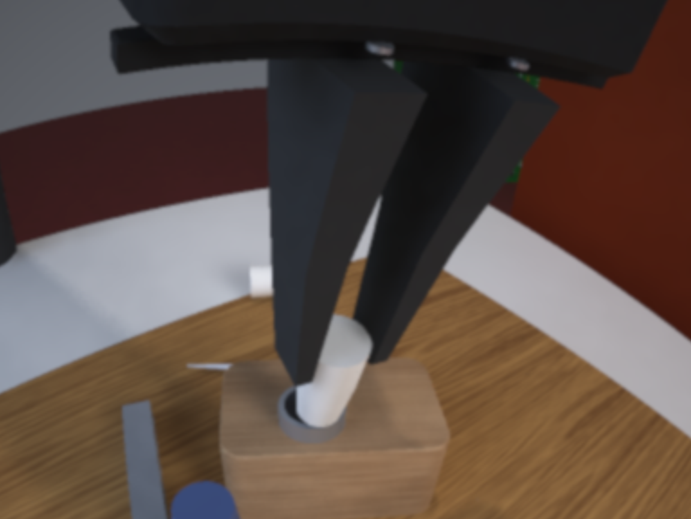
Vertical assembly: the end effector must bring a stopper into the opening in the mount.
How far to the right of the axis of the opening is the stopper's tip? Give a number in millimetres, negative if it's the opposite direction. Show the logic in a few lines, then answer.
Lower end at (318, 408), opening at (312, 404)
Gap along the axis ≈ 2.2 mm
Pushed straight in, it lands at (318, 412)
Its miss has a component of 6.3 px right
Scale that way ≈ 2.64 px/mm
Offset = 6.3 / 2.64 = 2.4 mm
Final answer: +2.4
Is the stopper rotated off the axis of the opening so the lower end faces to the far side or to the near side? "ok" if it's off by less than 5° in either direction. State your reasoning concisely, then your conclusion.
Lower end at (318, 408)
30 mm back along its center line: (332, 357)
If it were straight, that would be at (322, 342)
The difference has a component of 11.6 px to the near side
At about 1.8 px/mm, that's 11.6 / 1.8 = 6.4 mm
Its rear end leans asin(6.4 / 30) = 12° that way, so its lower end points to the far side
Final answer: Far side
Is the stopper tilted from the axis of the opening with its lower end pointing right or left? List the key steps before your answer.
Lower end at (318, 408)
30 mm back along its center line: (332, 357)
If it were straight, that would be at (322, 342)
The difference has a component of 10.7 px right
At about 3.01 px/mm, that's 10.7 / 3.01 = 3.6 mm
Its rear end leans asin(3.6 / 30) = 7° that way, so its lower end points left
Final answer: Left
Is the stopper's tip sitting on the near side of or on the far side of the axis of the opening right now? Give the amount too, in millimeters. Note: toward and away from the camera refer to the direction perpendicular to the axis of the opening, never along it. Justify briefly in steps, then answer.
Lower end at (318, 408), opening at (312, 404)
Gap along the axis ≈ 2.2 mm
Pushed straight in, it lands at (318, 412)
Its miss has a component of 7.4 px to the near side
Scale that way ≈ 1.81 px/mm
Offset = 7.4 / 1.81 = 4.1 mm
Final answer: Near side, 4.1 mm
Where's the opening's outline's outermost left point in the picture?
(284, 403)
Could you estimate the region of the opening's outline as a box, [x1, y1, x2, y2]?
[284, 386, 340, 424]
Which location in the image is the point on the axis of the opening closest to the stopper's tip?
(312, 400)
